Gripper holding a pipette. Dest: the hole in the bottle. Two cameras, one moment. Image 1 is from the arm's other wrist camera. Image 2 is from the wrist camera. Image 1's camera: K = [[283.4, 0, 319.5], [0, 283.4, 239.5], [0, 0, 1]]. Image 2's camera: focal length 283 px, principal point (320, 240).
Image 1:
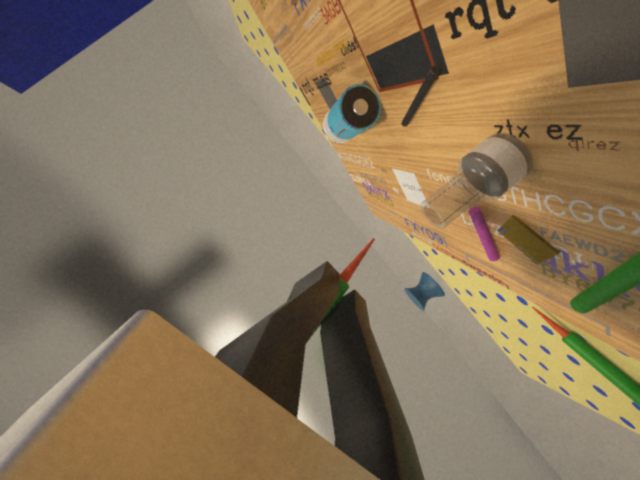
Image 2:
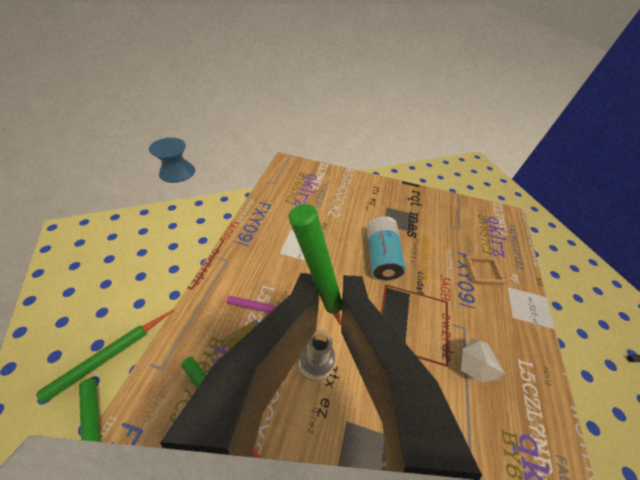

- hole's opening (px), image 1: (432, 215)
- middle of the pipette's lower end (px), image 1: (374, 238)
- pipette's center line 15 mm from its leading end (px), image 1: (356, 262)
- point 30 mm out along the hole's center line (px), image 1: (387, 251)
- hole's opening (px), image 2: (320, 341)
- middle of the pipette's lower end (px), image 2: (340, 324)
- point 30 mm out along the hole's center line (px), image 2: (323, 324)
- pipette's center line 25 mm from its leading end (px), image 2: (334, 306)
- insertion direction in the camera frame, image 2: [-0.07, 0.63, 0.78]
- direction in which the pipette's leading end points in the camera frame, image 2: [0.18, 0.60, 0.77]
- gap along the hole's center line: 3.19 cm
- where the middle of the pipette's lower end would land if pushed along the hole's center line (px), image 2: (334, 342)
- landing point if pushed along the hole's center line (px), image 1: (422, 200)
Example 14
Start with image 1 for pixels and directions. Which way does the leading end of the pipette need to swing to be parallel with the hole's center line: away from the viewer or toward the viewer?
away
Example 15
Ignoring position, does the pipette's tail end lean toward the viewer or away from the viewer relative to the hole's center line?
away
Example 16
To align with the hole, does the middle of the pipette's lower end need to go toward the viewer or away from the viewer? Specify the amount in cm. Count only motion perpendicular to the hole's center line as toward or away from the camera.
away, 0.36 cm
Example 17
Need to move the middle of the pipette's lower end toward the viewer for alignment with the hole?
no
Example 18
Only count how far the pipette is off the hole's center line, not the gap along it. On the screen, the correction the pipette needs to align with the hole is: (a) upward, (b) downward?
(b) downward
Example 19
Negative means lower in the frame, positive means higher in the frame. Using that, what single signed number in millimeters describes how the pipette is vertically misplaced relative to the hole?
+9.2 mm
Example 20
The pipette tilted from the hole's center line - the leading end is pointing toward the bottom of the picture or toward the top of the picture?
up
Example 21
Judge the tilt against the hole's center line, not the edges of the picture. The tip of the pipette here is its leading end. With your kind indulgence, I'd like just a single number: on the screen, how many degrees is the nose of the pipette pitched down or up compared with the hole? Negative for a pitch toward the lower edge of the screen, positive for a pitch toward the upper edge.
+14°
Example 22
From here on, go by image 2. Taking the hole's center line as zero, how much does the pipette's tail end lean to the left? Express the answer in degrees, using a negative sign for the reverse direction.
14
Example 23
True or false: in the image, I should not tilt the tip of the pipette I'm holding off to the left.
False
